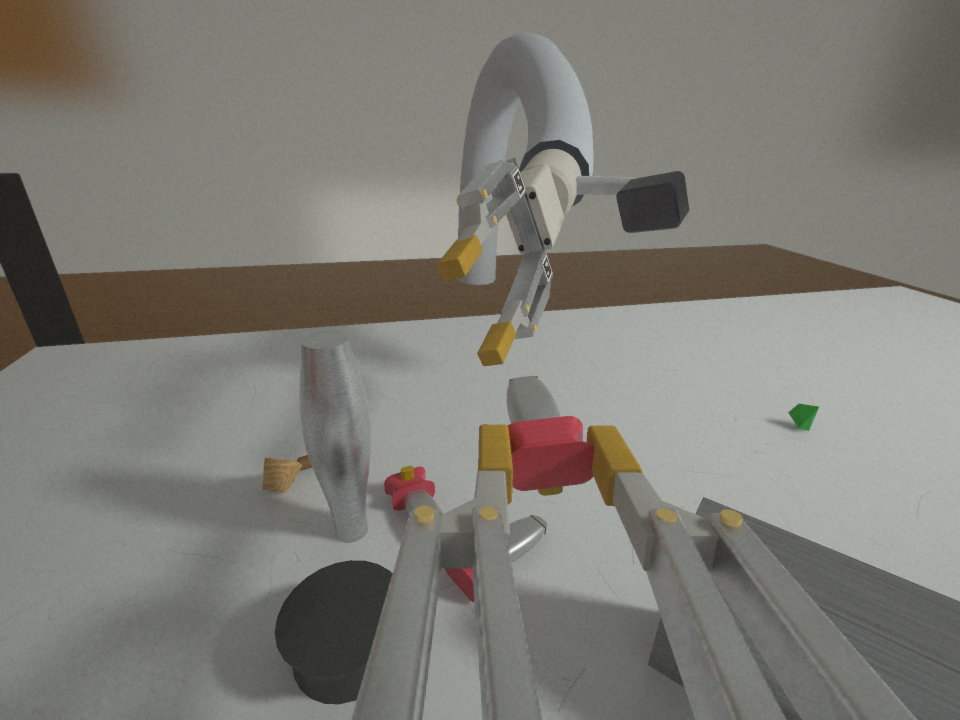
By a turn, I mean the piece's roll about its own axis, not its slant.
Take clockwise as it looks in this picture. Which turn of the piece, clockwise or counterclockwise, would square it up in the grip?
clockwise

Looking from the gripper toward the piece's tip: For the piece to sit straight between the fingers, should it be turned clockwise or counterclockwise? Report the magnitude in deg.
clockwise, 6°

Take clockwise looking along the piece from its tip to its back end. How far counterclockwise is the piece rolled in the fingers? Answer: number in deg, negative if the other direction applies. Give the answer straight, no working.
-6
